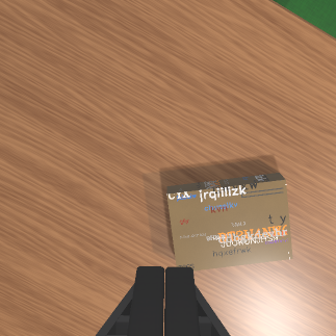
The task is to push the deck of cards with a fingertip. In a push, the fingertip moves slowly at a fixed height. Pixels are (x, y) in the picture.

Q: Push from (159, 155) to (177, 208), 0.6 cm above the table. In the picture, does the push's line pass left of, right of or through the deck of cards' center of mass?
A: Left of it

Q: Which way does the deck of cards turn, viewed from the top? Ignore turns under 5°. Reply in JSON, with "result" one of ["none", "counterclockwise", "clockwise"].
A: {"result": "counterclockwise"}
